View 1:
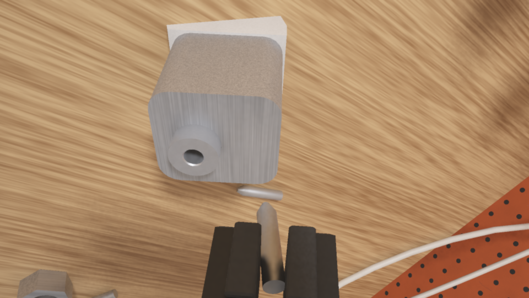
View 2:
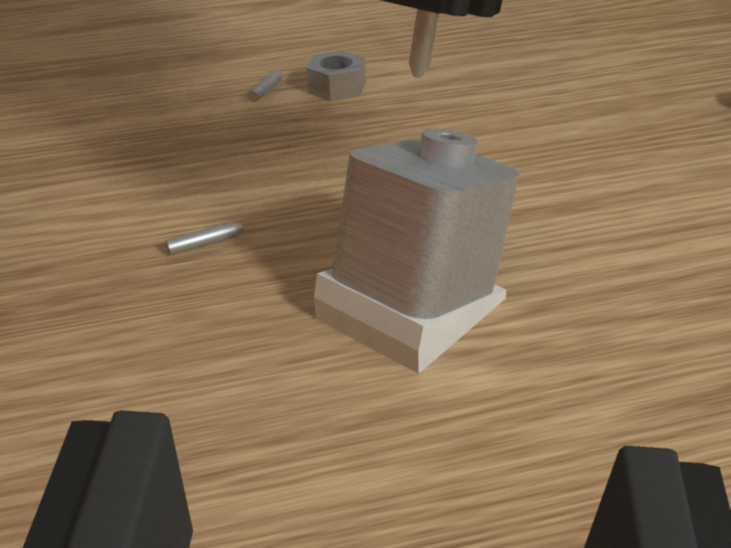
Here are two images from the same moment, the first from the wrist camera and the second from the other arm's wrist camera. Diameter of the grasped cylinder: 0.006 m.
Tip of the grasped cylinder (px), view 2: x=417, y=76
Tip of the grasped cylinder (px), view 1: x=265, y=204
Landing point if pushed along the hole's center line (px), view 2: x=405, y=147
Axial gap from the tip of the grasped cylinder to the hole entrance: 20.7 mm
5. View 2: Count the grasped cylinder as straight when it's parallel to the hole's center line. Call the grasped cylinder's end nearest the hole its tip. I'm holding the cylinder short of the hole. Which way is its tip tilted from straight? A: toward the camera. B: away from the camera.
B
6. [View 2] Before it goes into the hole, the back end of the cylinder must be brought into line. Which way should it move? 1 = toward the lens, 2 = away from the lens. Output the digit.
2
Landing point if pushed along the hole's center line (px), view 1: x=267, y=157
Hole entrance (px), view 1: x=193, y=157
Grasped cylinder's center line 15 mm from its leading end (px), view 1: x=269, y=244
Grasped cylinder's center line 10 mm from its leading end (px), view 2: x=423, y=41
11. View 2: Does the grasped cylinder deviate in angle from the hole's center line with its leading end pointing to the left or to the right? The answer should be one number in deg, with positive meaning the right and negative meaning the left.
0
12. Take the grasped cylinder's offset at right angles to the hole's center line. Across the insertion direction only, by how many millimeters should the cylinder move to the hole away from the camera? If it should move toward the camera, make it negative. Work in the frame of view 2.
+22.2 mm
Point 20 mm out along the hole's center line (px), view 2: x=462, y=72
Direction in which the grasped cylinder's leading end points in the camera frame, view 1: [-0.07, -0.62, 0.78]
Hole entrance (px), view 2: x=449, y=136
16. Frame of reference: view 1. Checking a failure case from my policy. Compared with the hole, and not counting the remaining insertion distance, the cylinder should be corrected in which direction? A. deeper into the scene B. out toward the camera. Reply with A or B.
A
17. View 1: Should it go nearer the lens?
No
